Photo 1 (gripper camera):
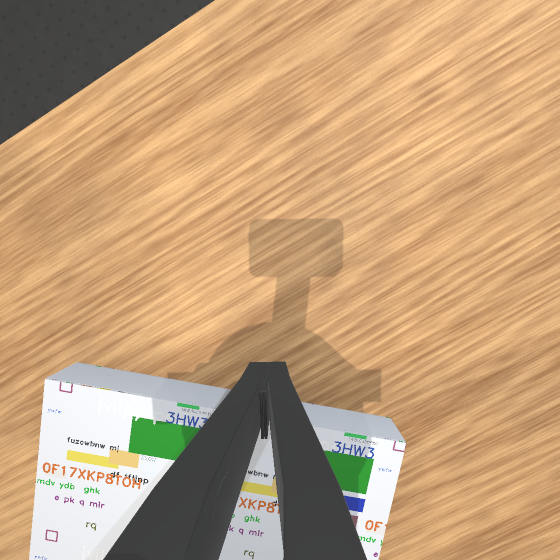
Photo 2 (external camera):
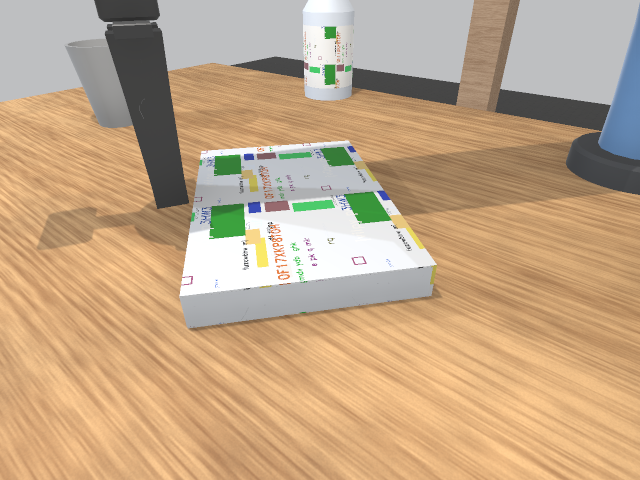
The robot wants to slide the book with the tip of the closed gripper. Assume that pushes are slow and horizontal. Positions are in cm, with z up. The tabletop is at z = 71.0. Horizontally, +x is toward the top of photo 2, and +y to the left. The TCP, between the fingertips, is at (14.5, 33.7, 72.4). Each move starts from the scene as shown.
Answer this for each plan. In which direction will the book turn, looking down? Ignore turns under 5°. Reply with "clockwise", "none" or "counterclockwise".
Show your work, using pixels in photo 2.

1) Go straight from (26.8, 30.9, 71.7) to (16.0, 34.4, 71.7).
Center of mass: (291, 207)
Path: (244, 144) to (171, 199)
Looking along the push, its line passes 8.7 cm right of the center of mass.
Pushing on the right turns it counterclockwise.
Answer: counterclockwise

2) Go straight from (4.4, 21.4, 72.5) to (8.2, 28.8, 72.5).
Center of mass: (291, 207)
Path: (374, 298) to (229, 252)
Looking along the push, its line passes 6.6 cm left of the center of mass.
Pushing on the left turns it clockwise.
Answer: clockwise

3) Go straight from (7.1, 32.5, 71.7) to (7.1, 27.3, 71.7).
Center of mass: (291, 207)
Path: (156, 276) to (254, 276)
Looking along the push, its line passes 7.1 cm right of the center of mass.
Pushing on the right turns it counterclockwise.
Answer: counterclockwise

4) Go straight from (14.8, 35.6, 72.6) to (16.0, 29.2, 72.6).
Center of mass: (291, 207)
Path: (146, 195) to (244, 187)
Looking along the push, its line passes 2.5 cm left of the center of mass.
Pushing on the left turns it clockwise.
Answer: clockwise

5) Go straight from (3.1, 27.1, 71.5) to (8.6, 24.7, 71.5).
Center of mass: (291, 207)
Path: (248, 335) to (305, 262)
Looking along the push, its line passes 3.3 cm right of the center of mass.
Pushing on the right turns it counterclockwise.
Answer: counterclockwise
